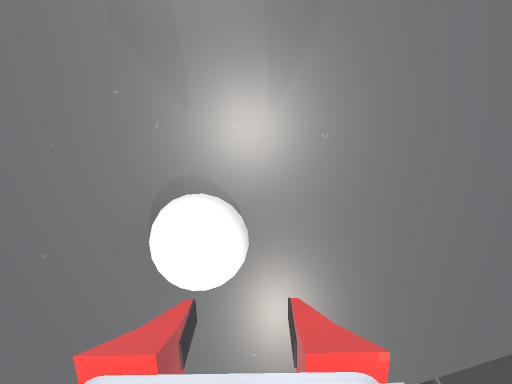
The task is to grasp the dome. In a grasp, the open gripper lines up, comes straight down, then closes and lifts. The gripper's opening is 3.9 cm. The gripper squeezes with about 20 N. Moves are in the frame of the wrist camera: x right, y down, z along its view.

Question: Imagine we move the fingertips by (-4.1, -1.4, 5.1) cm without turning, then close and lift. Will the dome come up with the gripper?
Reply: No.
